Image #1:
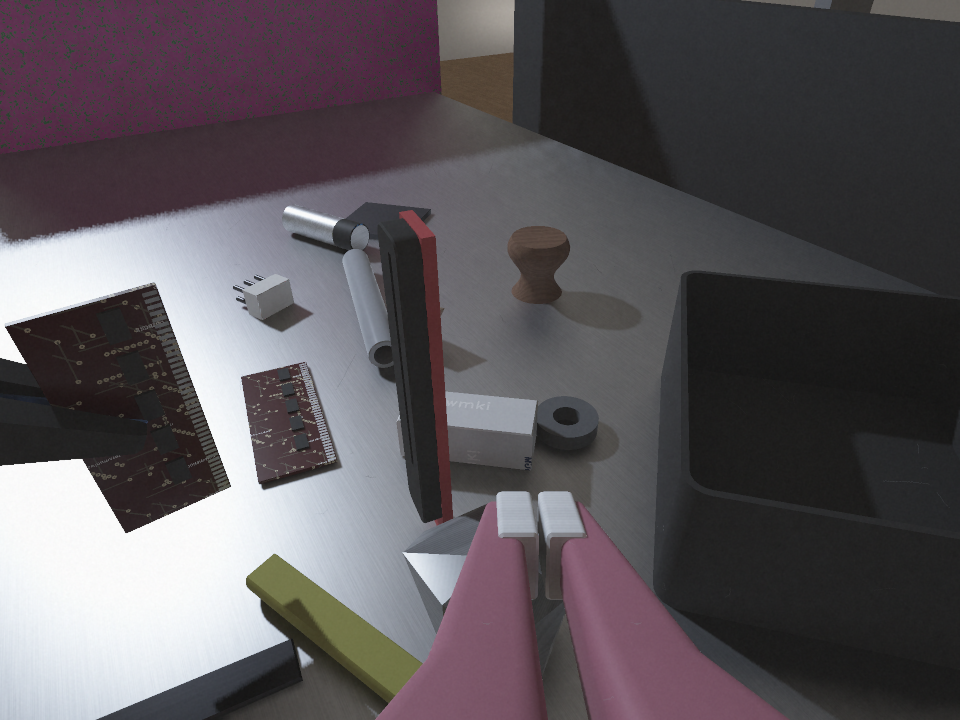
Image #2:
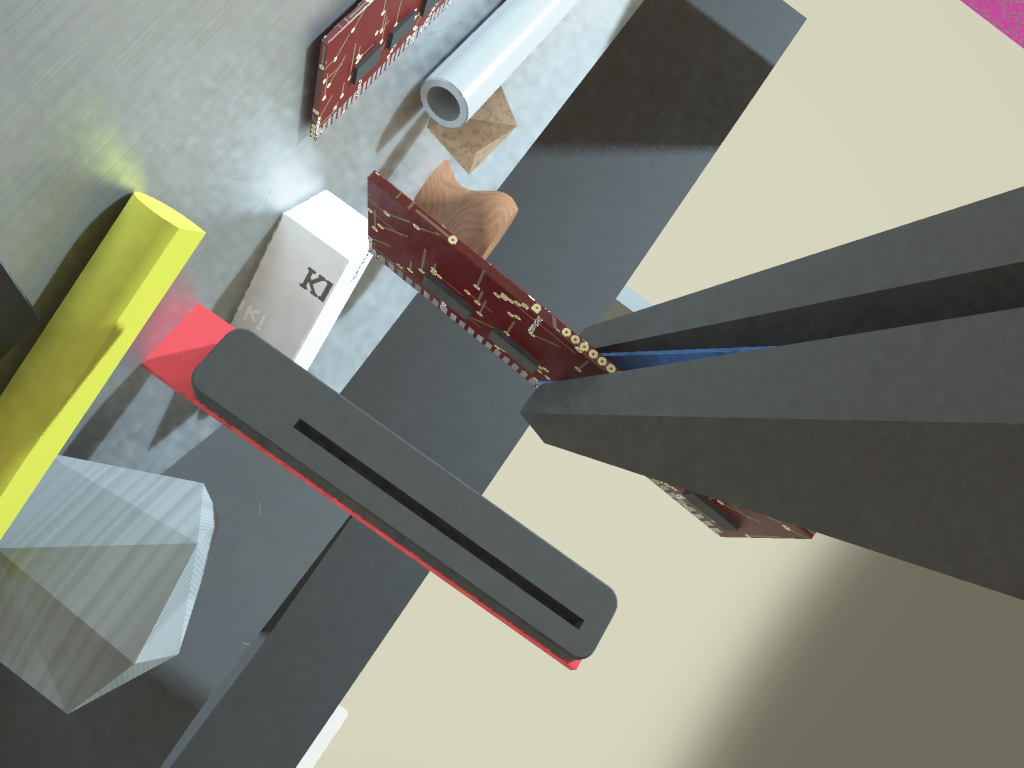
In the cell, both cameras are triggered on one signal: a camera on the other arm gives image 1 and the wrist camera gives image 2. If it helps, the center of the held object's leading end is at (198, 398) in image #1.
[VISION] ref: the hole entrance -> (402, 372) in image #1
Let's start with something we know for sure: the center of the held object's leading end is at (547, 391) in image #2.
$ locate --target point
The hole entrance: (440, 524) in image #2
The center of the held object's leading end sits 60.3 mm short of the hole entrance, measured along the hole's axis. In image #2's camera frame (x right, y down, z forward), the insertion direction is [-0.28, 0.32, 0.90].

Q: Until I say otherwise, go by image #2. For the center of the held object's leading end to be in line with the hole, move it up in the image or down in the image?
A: Down
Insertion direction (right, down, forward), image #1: [0.92, -0.24, 0.31]
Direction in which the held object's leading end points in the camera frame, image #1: [0.81, -0.36, 0.46]
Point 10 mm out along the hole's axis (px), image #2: (449, 516)
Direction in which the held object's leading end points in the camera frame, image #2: [-0.16, 0.16, 0.97]
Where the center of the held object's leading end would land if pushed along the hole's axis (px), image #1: (389, 351)
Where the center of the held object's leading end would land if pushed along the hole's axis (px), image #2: (469, 470)
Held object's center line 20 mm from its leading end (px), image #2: (572, 372)
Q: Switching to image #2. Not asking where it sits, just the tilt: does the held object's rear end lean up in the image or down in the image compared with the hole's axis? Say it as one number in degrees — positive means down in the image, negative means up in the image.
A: 10.1
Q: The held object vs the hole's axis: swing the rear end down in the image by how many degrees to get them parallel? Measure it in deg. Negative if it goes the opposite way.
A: -10.1
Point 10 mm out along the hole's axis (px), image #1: (371, 380)
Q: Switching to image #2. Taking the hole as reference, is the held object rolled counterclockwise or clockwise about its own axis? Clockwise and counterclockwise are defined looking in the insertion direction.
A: Clockwise
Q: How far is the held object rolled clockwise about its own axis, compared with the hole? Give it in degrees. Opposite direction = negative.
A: 3.5
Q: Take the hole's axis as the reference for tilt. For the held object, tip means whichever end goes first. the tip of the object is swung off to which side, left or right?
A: right
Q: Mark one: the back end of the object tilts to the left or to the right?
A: left
